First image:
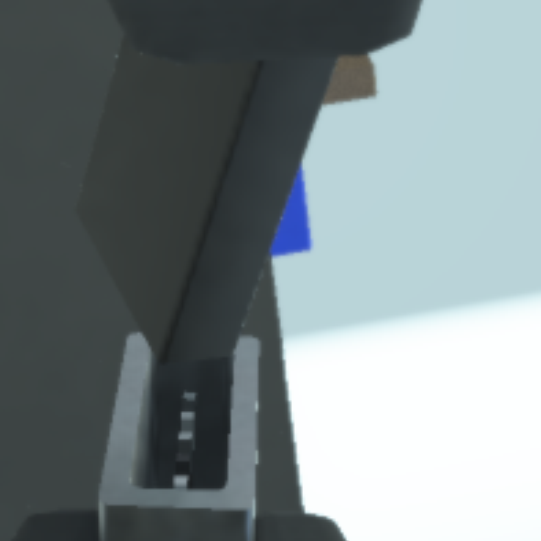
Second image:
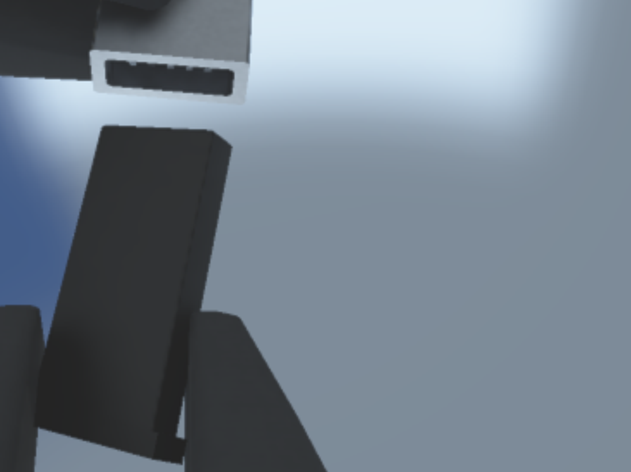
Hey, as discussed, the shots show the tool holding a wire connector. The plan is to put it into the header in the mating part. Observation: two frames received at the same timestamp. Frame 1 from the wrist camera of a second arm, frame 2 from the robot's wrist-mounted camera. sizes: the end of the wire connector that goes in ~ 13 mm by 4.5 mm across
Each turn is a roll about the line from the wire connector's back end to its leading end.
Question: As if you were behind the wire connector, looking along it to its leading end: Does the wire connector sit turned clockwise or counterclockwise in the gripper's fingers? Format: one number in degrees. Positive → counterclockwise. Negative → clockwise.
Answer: 31
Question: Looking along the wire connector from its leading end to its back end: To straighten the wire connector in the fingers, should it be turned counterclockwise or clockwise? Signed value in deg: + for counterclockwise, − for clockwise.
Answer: 31
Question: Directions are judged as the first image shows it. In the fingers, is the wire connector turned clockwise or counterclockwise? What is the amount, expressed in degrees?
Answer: 31° counterclockwise
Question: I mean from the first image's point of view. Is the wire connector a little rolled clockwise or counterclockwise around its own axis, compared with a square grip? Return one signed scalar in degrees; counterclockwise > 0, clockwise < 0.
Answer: 31
